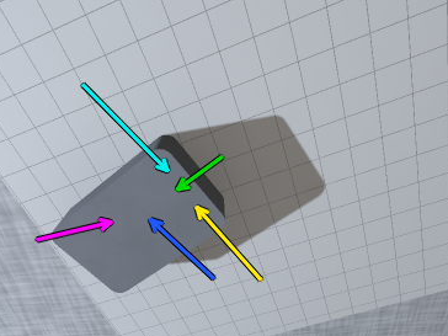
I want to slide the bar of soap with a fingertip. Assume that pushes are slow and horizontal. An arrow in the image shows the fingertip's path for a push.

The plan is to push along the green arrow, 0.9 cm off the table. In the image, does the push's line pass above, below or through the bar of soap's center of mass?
Through it

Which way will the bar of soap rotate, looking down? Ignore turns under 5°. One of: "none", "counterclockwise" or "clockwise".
none
